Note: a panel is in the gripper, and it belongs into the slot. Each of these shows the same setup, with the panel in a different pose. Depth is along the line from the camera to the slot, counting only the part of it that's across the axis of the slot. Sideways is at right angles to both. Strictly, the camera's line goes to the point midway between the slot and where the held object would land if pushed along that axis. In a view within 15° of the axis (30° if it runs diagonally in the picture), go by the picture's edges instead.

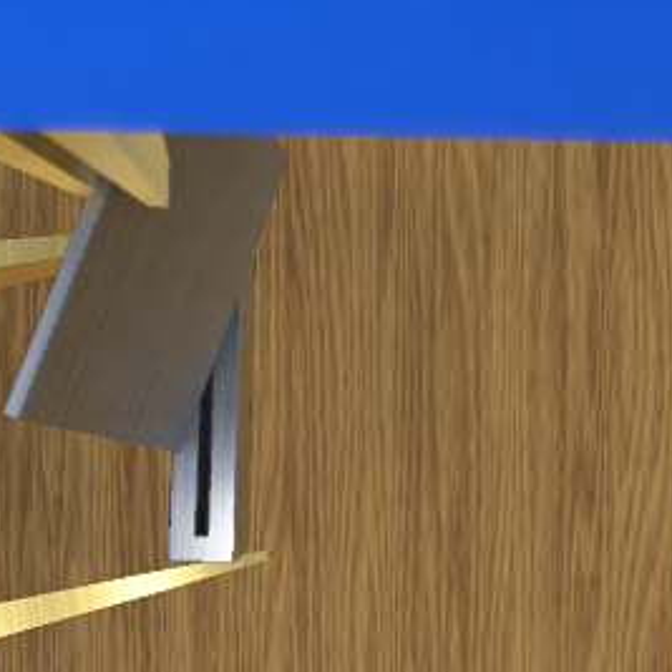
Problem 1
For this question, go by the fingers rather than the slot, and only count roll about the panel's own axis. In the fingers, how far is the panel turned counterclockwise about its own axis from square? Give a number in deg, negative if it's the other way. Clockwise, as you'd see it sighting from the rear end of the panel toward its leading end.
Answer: -18
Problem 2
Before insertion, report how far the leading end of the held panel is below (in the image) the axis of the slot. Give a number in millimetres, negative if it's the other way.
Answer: -16
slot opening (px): [206, 380]
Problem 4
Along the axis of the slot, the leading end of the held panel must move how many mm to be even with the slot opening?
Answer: Can't tell exactly from nearly end-on: about 0 to 14 mm. A look from the side would help.

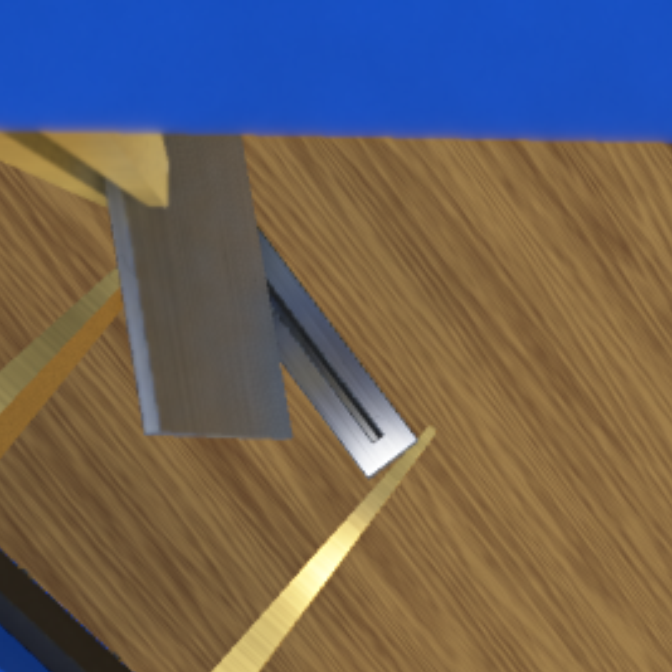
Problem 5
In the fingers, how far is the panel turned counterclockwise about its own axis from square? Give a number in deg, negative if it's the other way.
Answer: 11
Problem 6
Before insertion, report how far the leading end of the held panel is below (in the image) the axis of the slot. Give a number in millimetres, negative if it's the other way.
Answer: -6
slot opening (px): [287, 317]
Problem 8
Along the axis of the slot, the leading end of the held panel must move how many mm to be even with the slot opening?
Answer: Can't tell exactly from nearly end-on: about 0 to 14 mm. A look from the side would help.

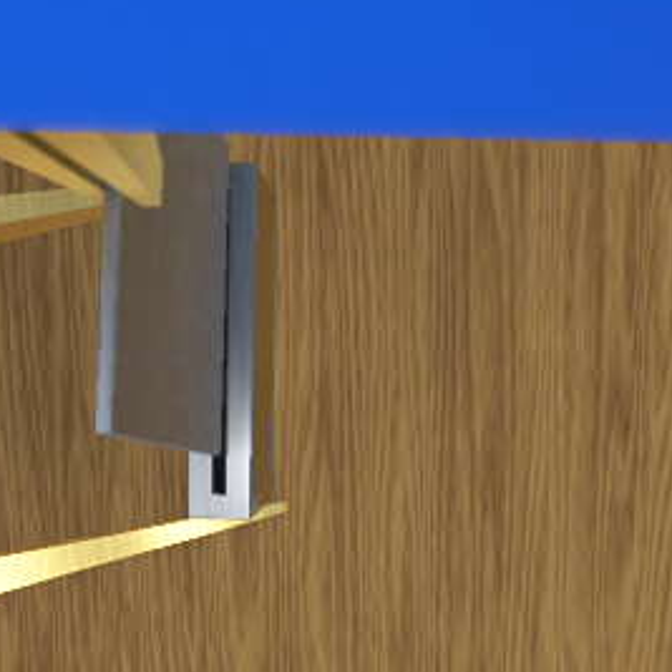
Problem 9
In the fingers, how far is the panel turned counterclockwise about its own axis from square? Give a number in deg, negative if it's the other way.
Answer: 0
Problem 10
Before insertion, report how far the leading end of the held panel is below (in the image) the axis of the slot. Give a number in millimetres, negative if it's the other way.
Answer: -9
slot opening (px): [221, 340]
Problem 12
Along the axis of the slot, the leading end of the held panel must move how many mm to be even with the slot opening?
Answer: Can't tell exactly from nearly end-on: about 0 to 12 mm. A look from the side would help.

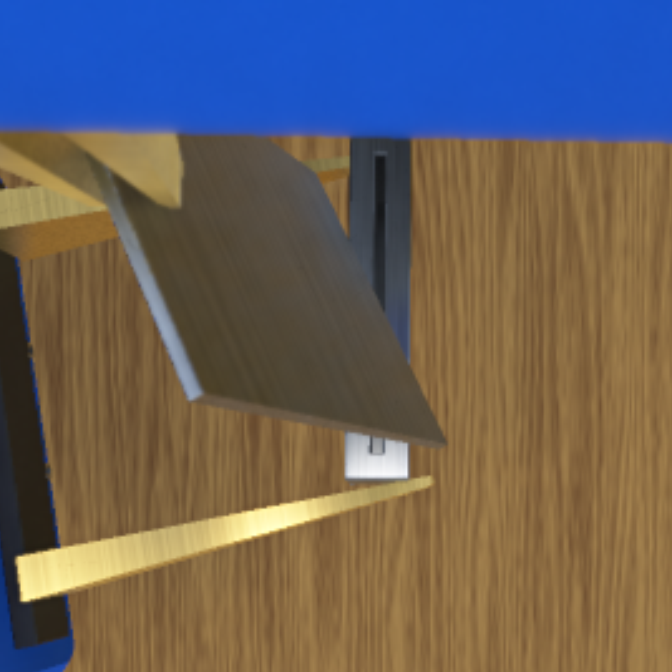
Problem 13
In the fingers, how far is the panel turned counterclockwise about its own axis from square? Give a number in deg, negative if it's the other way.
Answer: 27
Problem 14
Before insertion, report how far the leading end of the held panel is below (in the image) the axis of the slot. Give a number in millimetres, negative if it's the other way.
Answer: 4
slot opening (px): [378, 300]
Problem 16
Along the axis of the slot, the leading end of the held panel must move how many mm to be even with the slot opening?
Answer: Can't tell exactly from nearly end-on: about 0 to 18 mm. A look from the side would help.

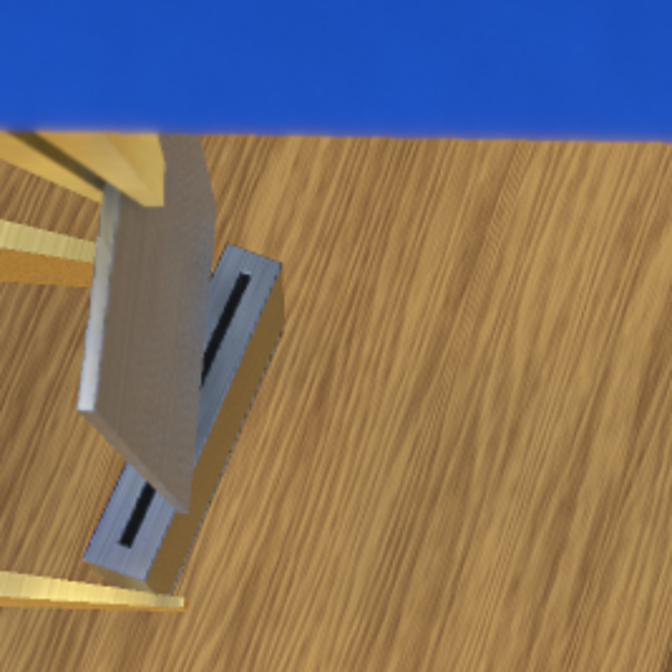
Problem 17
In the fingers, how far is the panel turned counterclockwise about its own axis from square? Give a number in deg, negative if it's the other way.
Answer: -2
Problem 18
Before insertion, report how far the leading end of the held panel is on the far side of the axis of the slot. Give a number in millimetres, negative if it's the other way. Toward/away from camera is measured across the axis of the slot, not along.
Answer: 5
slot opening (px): [187, 402]
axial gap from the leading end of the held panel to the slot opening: 13 mm

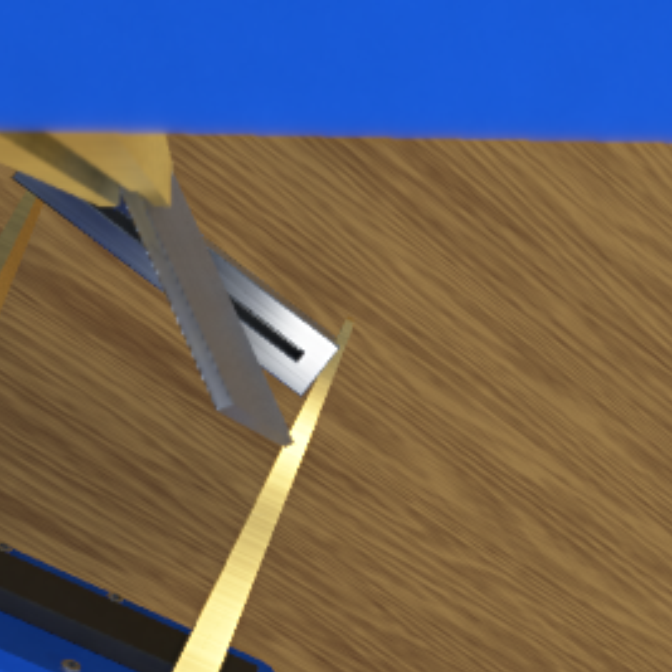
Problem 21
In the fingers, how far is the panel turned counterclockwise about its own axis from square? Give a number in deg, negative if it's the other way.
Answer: 25
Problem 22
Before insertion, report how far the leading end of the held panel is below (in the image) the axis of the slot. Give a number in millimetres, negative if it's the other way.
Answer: 9
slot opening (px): [178, 264]
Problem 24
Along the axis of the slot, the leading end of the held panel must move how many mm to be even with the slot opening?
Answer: Can't tell exactly from nearly end-on: about 0 to 14 mm. A look from the side would help.

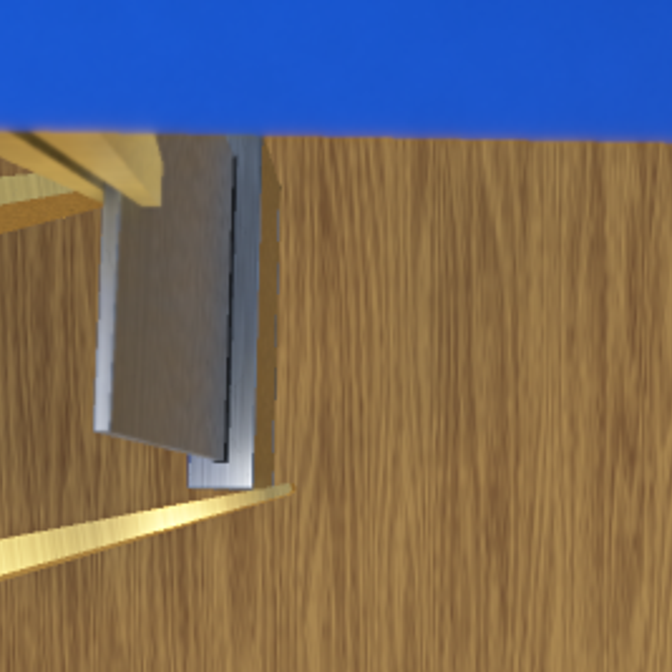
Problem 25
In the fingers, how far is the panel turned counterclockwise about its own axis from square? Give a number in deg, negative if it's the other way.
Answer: 0
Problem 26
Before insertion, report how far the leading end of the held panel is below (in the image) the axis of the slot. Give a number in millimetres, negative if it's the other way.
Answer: 0
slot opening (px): [225, 306]
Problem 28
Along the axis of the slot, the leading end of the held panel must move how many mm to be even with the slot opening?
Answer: Can't tell exactly from nearly end-on: about 0 to 8 mm. A look from the side would help.

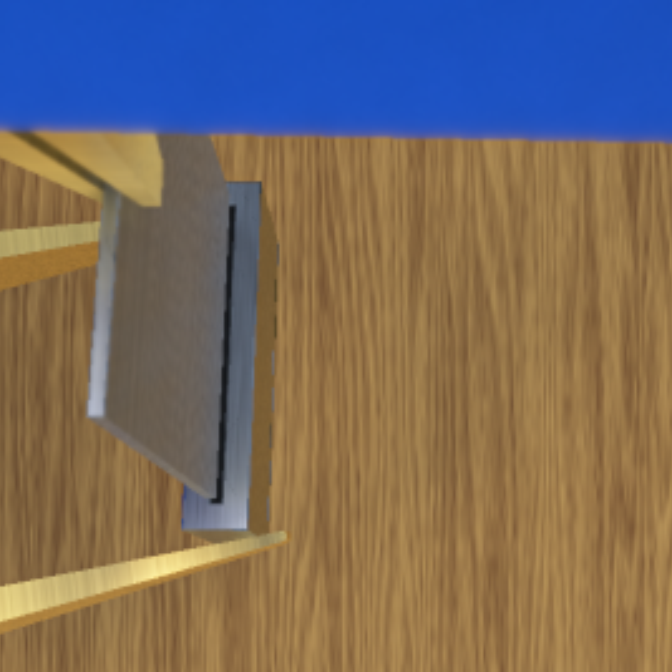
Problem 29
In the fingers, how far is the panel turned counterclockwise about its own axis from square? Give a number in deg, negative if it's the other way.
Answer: 0
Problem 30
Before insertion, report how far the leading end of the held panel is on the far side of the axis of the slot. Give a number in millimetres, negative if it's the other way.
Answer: 0
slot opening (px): [222, 348]
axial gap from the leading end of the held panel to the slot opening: 7 mm
